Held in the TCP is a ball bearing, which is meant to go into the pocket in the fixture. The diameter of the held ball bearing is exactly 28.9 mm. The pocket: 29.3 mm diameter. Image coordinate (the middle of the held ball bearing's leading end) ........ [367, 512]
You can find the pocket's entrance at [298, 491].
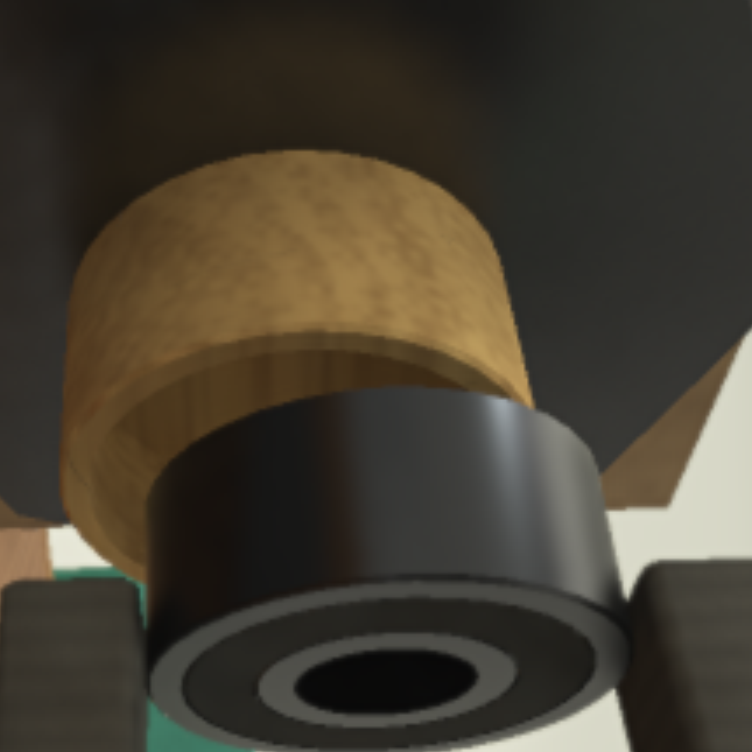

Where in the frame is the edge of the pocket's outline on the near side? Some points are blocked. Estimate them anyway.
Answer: [279, 352]

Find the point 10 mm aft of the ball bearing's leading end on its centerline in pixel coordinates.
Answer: [382, 657]

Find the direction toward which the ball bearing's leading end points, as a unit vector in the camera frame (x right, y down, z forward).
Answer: [-0.02, -0.85, 0.53]

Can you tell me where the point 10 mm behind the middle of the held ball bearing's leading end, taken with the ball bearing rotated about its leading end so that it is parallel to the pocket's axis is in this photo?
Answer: [384, 649]

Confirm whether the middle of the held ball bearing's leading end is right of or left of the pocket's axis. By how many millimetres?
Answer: 4.4 mm right

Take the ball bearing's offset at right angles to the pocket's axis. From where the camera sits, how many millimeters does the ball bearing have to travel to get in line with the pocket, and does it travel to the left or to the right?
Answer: 4.4 mm, to the left

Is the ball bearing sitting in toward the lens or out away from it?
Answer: in

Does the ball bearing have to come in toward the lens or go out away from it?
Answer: out

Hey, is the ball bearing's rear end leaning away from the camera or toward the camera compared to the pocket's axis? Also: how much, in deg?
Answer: 6° away

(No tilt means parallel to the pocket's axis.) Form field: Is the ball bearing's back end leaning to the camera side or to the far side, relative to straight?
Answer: The back end leans 6° to the far side.
